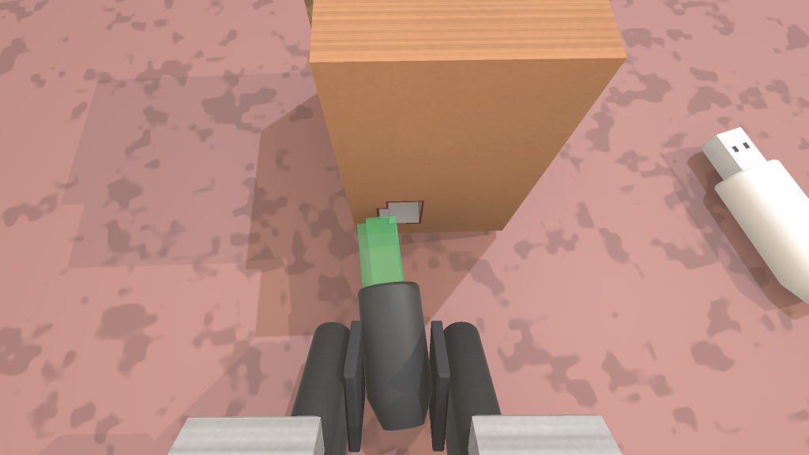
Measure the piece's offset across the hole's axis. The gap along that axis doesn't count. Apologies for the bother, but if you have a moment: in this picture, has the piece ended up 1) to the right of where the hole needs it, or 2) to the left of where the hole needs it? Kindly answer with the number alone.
2

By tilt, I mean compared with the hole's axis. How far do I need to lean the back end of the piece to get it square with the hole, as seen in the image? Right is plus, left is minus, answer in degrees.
-5°

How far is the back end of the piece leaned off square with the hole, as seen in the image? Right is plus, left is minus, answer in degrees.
5°

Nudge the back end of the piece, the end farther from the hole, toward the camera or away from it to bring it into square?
Toward the camera

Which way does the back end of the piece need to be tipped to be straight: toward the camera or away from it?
The back end needs to be tipped toward the camera.

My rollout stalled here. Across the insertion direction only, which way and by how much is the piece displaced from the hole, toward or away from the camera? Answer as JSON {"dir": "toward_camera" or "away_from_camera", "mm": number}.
{"dir": "away_from_camera", "mm": 2}
